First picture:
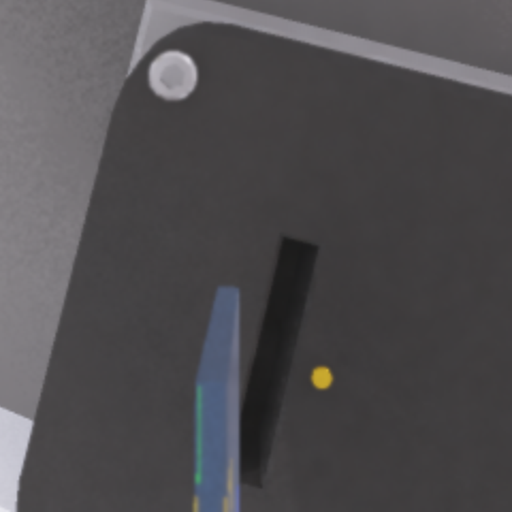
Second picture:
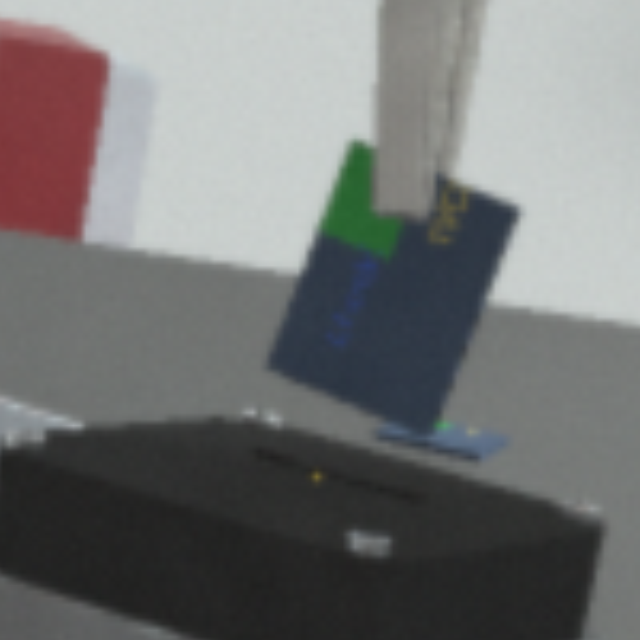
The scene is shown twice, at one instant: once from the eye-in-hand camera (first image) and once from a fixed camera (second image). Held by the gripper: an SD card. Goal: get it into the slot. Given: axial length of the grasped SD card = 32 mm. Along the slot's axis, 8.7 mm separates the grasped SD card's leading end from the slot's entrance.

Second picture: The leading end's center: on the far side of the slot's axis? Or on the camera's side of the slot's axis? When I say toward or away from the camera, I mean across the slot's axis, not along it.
Far side

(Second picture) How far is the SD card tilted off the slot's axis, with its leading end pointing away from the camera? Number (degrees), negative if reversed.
1

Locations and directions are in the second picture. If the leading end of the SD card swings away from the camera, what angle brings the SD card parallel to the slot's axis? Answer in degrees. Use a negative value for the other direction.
-1

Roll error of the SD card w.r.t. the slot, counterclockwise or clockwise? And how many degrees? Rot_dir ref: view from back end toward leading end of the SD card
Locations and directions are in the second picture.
Counterclockwise, 14°

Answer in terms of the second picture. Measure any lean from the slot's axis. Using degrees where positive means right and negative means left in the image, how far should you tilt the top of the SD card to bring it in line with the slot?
-11°

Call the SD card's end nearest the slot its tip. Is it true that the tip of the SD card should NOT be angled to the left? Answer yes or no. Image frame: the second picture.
yes

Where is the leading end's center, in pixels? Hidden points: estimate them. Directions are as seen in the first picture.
[228, 421]

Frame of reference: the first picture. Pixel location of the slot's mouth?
[273, 363]

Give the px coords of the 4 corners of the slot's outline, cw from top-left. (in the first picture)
[283, 237], [319, 247], [262, 491], [225, 481]

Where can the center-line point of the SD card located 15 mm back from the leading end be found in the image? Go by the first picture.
[221, 484]

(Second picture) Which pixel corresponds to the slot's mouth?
[335, 474]

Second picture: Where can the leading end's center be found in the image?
[347, 403]

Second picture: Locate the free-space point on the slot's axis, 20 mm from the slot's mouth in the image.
[363, 323]

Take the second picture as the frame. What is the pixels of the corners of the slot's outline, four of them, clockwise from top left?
[244, 451], [261, 449], [427, 498], [412, 500]

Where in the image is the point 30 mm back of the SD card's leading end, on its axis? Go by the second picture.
[431, 187]

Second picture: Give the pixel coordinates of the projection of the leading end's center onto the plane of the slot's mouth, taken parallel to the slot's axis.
[335, 468]

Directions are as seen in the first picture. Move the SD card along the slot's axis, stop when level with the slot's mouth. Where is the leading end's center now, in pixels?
[228, 377]
